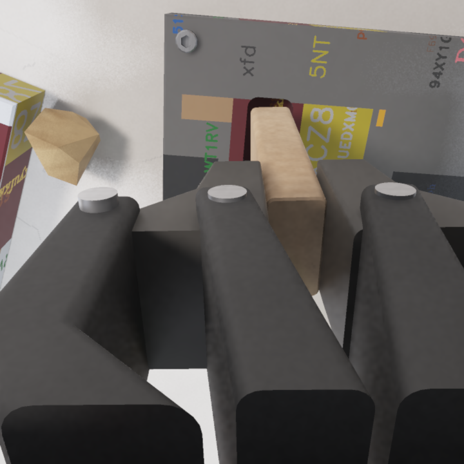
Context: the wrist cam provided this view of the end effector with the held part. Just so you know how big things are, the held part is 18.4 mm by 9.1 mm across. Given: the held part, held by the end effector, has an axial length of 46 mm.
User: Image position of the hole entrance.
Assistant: (267, 139)

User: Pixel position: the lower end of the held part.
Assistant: (269, 145)

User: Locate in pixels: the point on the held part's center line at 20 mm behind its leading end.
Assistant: (277, 180)

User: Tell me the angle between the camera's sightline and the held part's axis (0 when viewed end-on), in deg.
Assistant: 21 deg

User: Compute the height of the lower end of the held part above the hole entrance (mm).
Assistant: 11.2 mm

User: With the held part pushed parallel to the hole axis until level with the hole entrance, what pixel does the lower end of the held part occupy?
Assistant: (266, 133)

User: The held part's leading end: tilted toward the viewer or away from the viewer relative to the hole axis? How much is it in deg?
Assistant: Toward, 5 deg

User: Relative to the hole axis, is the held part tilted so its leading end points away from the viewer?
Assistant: No

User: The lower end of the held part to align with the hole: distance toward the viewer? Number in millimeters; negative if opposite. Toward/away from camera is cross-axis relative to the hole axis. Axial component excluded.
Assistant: -1.5

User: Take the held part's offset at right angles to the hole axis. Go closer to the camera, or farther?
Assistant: Farther.

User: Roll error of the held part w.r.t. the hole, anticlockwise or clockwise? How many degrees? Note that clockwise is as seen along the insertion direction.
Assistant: Anticlockwise, 5 deg
